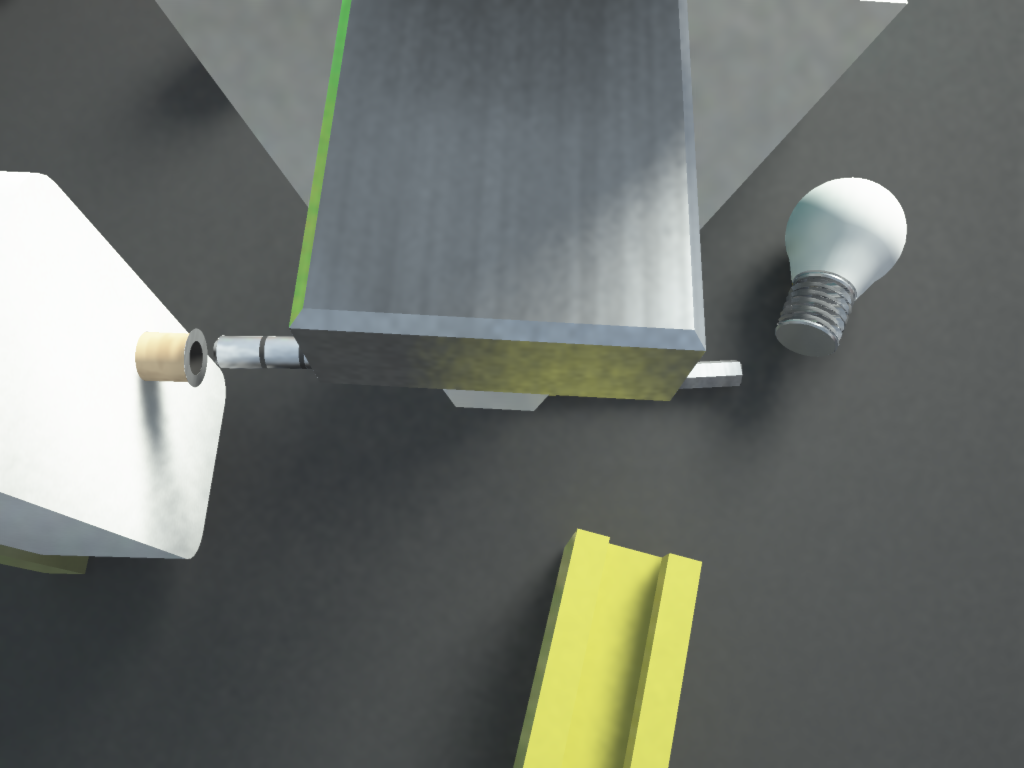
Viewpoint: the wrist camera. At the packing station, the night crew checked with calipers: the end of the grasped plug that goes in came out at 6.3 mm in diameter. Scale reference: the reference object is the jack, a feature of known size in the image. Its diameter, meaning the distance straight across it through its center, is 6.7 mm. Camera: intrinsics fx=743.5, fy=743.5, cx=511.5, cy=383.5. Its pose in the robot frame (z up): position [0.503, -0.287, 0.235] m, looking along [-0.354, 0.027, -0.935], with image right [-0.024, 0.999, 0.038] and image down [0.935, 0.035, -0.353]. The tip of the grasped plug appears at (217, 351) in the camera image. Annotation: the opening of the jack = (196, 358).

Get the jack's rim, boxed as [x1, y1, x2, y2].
[189, 340, 202, 375]

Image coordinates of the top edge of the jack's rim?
(196, 340)

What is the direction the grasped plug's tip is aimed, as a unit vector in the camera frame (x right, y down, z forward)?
[-1.00, -0.01, -0.04]

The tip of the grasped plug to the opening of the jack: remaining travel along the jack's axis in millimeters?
4.0 mm

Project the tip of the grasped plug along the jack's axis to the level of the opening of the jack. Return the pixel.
(196, 351)

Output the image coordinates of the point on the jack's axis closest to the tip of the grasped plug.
(216, 358)

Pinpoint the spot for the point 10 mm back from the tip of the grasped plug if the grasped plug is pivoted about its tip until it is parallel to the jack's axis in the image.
(268, 353)

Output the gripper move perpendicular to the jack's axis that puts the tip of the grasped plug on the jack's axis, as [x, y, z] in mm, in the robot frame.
[1.3, 0.0, -0.3]

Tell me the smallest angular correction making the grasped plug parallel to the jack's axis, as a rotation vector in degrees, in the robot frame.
[0, 0, -2]

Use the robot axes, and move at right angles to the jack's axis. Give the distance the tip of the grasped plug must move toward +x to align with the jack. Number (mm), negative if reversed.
1.3

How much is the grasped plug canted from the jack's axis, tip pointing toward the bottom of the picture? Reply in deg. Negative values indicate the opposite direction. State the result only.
1.6

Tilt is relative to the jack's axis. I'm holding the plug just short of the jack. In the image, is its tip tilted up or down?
Down

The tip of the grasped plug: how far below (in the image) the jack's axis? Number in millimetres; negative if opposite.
-1.4

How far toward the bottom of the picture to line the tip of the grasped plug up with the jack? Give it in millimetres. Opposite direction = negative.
1.4
